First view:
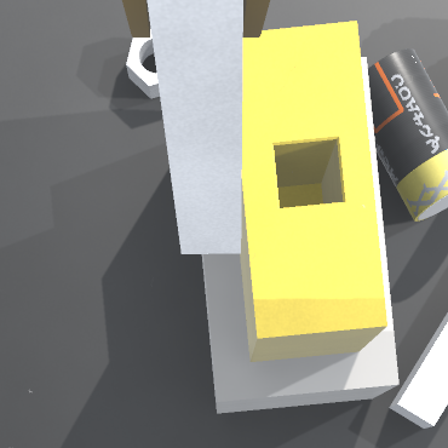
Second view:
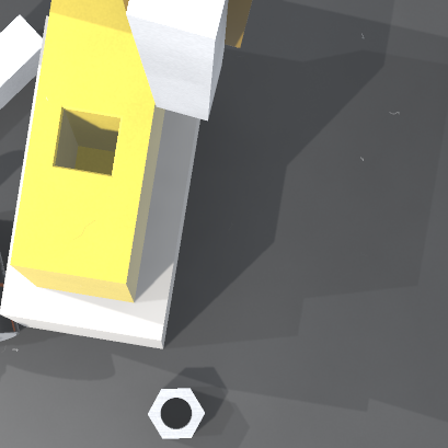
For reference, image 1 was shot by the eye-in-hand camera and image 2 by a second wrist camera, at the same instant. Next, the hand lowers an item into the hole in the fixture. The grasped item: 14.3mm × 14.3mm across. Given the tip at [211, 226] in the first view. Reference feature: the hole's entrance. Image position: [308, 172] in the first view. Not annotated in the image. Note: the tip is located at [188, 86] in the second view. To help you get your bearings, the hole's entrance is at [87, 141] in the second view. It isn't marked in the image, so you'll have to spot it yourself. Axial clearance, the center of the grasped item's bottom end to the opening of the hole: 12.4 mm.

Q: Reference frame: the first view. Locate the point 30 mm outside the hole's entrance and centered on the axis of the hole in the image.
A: [323, 124]
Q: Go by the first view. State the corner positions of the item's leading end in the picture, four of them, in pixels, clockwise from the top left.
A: [182, 200], [240, 199], [241, 253], [181, 254]
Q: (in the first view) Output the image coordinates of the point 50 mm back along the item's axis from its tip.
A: [203, 91]
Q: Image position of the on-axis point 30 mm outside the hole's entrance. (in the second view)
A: [73, 100]
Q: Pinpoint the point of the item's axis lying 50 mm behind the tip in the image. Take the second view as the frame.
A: [186, 41]
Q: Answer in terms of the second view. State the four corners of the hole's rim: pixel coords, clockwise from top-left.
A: [63, 107], [120, 117], [111, 174], [54, 165]
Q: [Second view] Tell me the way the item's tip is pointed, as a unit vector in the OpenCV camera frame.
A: [0.01, -0.24, 0.97]
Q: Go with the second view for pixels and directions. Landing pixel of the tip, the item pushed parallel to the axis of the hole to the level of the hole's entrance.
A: [188, 104]
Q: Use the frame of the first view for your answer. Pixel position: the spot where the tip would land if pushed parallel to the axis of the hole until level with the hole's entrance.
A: [211, 241]
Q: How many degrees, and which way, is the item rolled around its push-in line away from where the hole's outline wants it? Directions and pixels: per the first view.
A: 5.4° clockwise.
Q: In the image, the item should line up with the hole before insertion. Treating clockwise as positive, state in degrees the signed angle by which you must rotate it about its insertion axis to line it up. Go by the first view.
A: -5.4°
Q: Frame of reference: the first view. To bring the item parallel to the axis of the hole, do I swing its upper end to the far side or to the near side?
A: Near side
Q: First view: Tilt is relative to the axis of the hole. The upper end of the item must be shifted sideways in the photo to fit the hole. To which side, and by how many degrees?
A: Right, 3.5°
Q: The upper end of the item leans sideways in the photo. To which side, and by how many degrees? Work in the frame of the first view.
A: Left, 3.5°
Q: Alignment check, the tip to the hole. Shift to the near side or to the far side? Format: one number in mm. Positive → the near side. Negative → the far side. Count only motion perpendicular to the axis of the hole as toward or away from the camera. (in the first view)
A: -21
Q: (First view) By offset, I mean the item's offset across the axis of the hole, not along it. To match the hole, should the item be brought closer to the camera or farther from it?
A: Farther
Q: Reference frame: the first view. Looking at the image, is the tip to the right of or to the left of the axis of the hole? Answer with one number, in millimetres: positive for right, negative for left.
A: -22
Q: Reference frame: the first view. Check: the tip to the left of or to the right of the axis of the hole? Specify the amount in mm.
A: Left, 22 mm
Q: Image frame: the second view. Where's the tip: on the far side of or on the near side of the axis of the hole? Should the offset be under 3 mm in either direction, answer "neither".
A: Far side
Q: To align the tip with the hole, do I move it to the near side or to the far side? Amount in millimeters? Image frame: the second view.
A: Near side, 7 mm
